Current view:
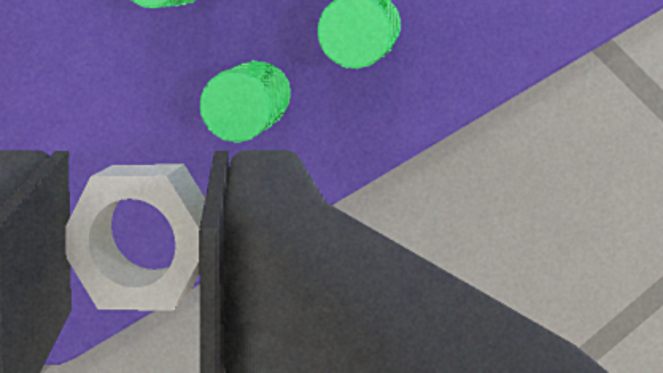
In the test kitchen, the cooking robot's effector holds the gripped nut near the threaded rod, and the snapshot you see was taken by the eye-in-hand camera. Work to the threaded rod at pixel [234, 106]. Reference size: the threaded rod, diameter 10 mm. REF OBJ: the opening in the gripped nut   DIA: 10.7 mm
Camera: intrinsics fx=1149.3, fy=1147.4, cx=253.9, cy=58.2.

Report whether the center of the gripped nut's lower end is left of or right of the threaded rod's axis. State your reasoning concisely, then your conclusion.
Leading end at [152, 227], threaded rod at [234, 106]
Gap along the axis ≈ 13.5 mm
Pushed straight on, it lands at [179, 206]
Its miss has a component of 54.9 px left
Scale that way ≈ 7.18 px/mm
Offset = 54.9 / 7.18 = 7.6 mm
=> Left

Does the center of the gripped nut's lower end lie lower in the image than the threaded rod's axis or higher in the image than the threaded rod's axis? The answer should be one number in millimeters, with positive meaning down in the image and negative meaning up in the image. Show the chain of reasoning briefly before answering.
Leading end at [152, 227], threaded rod at [234, 106]
Gap along the axis ≈ 13.5 mm
Pushed straight on, it lands at [179, 206]
Its miss has a component of 101.5 px down in the image
Scale that way ≈ 7.3 px/mm
Offset = 101.5 / 7.3 = 13.9 mm
=> +13.9
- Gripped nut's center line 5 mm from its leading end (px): [140, 236]
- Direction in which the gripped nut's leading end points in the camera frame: [0.19, -0.07, 0.98]
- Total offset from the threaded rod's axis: 15.9 mm
